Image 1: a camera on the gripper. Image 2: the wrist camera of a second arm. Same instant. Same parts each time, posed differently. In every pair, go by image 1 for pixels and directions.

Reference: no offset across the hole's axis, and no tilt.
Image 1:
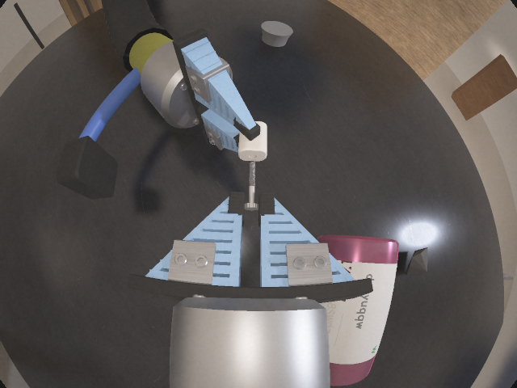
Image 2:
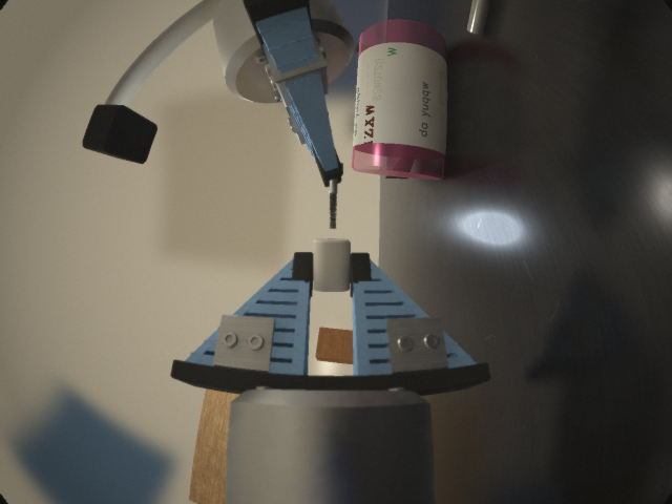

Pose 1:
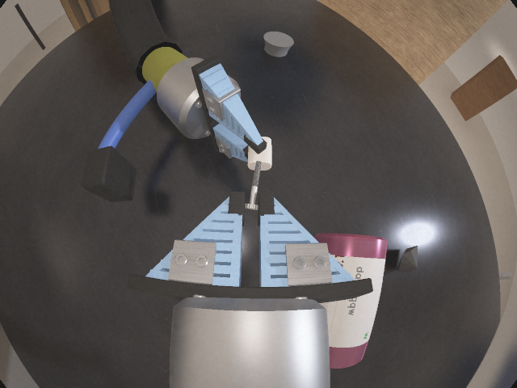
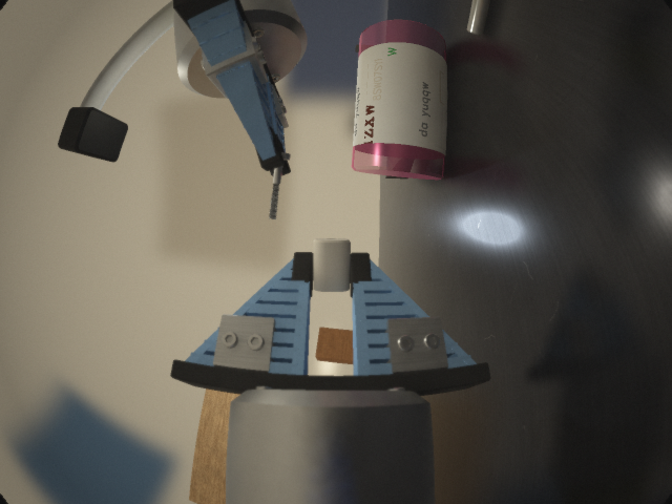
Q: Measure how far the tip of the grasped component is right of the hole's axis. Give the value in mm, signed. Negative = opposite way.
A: -0.5
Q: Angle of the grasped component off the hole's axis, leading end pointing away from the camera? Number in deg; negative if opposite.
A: -7
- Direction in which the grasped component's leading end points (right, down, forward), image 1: [0.15, -0.97, 0.16]
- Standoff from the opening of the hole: 7.4 mm

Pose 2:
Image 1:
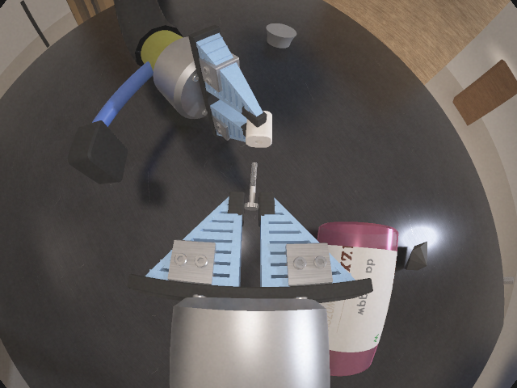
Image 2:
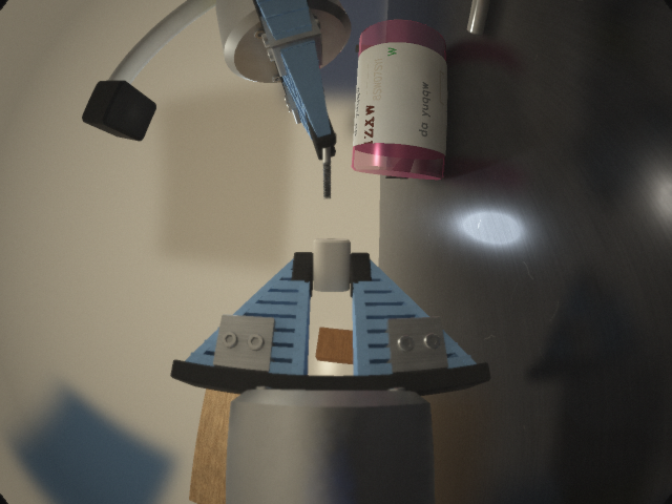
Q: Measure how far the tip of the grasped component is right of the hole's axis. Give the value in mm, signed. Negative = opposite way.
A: -1.9
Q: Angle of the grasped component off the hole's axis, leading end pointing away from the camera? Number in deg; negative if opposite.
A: 1
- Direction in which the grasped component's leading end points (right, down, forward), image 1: [0.05, -0.94, 0.33]
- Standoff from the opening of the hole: 14.7 mm

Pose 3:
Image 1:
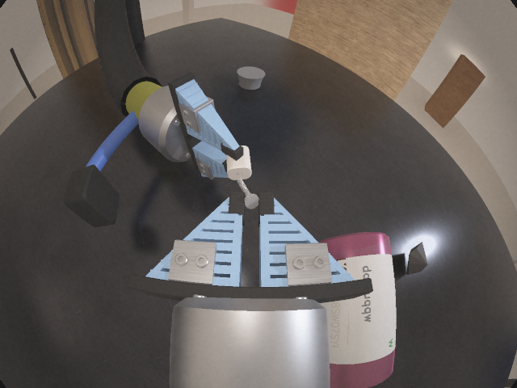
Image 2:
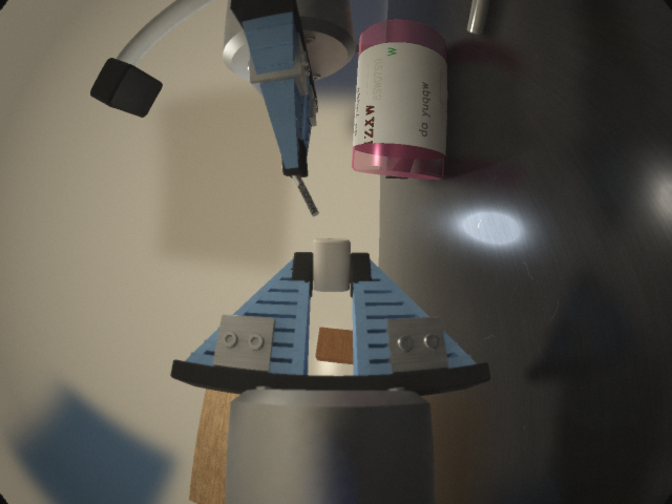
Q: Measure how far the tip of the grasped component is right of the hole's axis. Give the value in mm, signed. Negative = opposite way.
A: -0.3
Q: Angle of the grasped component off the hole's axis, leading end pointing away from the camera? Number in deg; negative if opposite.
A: 28
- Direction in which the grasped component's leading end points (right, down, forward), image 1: [-0.32, -0.48, 0.82]
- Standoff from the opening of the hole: 8.9 mm

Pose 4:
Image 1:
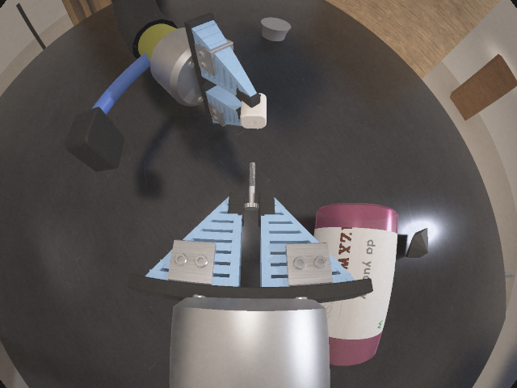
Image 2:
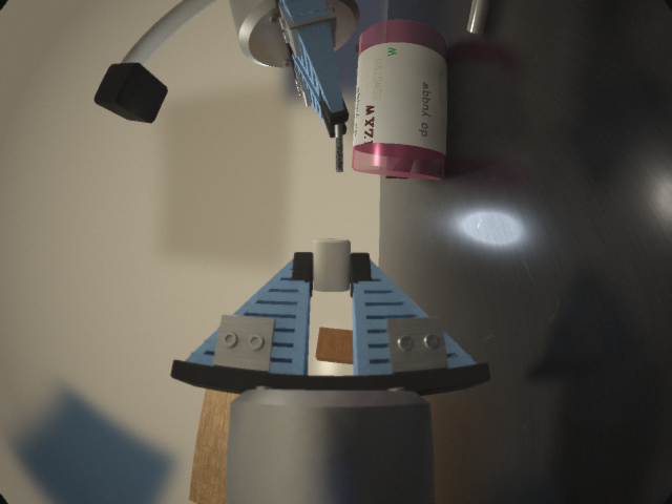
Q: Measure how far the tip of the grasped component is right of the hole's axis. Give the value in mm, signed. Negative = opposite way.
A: 0.1
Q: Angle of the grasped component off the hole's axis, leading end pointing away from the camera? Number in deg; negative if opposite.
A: 1
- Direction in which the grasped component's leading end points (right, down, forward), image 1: [0.01, -0.95, 0.33]
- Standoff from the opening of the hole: 25.1 mm

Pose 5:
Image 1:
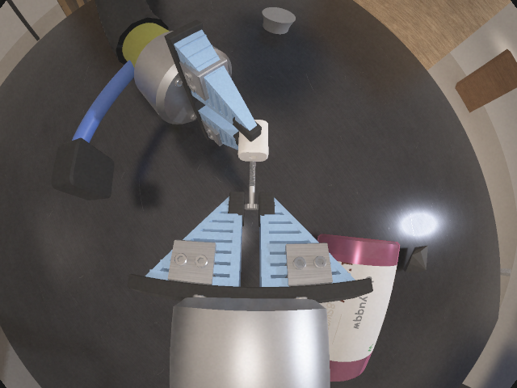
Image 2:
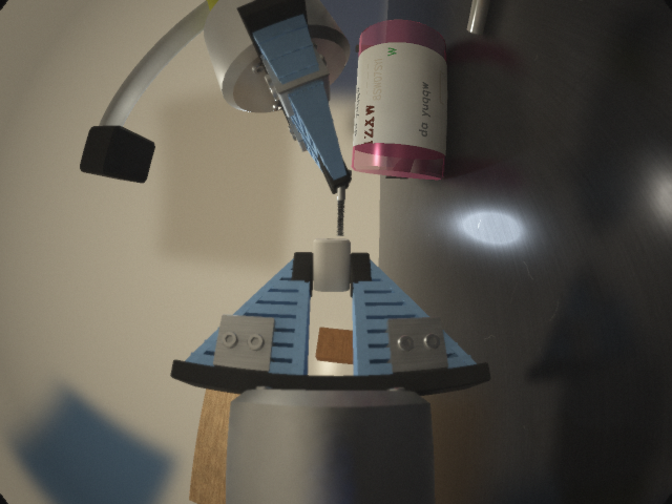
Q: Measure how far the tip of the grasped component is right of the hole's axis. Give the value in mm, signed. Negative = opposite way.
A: -0.1
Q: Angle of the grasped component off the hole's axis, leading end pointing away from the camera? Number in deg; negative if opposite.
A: -1
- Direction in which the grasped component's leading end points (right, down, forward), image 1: [0.02, -0.98, 0.20]
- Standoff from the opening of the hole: 1.2 mm
